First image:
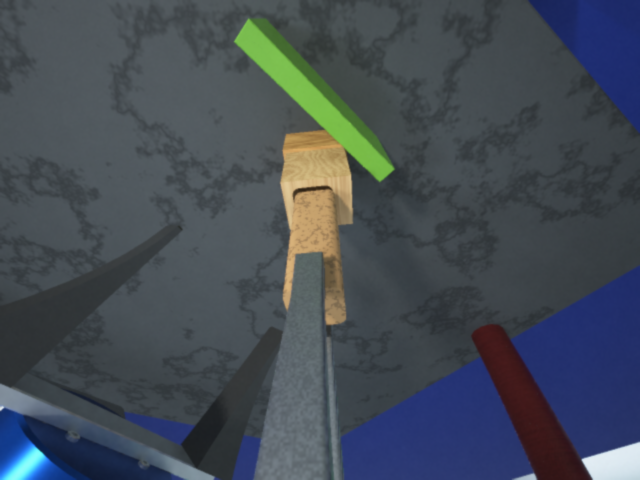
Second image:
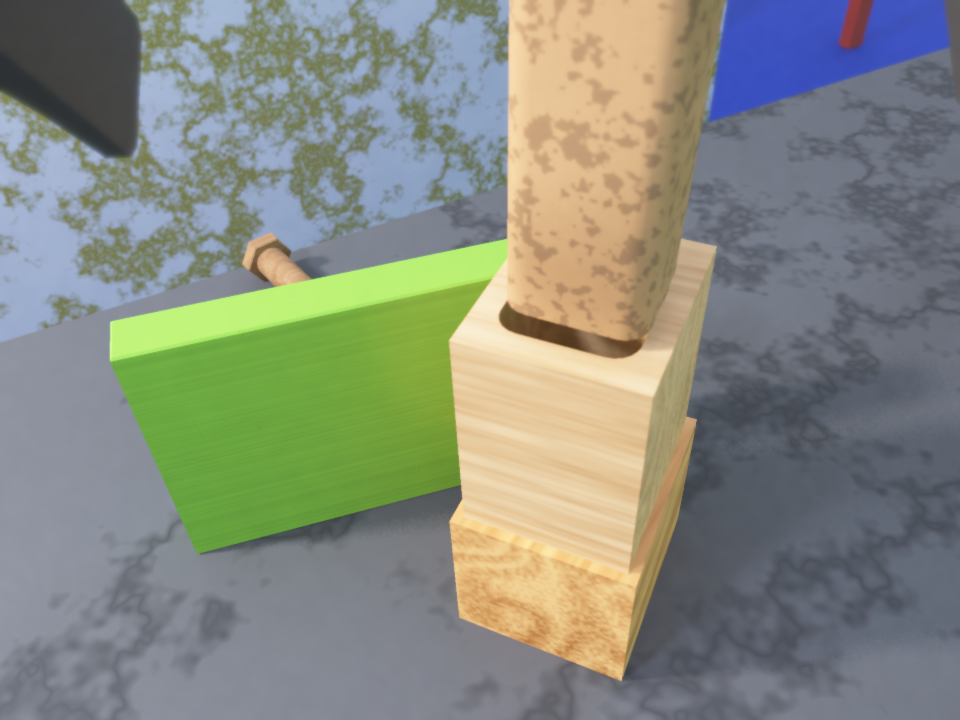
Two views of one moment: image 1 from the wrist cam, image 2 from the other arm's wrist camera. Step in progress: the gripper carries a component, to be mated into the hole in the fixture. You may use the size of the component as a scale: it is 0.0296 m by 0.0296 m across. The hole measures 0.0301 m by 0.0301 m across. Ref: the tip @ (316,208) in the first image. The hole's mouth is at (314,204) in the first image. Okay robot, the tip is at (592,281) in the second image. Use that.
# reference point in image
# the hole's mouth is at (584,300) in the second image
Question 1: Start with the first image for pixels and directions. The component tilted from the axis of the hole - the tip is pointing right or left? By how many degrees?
right, 1°
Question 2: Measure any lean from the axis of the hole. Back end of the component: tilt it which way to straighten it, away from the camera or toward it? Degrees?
Toward the camera, 2°
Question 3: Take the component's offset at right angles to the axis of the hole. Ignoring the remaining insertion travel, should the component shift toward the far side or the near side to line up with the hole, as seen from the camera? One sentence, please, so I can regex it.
It should shift toward the near side.
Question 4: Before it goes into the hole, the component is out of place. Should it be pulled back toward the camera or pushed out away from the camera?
Pulled back
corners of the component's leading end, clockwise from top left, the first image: (293,193), (334,188), (337,222), (300,225)
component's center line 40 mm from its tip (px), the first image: (316,242)
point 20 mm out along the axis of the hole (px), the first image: (314,219)
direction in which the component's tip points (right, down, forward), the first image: [0.00, -0.64, 0.77]
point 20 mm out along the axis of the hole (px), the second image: (589,219)
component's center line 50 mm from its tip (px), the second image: (616,46)
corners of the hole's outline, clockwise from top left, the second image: (543,245), (675,275), (633,365), (489,326)
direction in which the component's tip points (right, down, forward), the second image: [0.02, 0.71, 0.71]
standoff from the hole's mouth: 4 mm
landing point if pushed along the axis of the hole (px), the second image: (591,296)
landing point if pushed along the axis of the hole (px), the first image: (316,205)
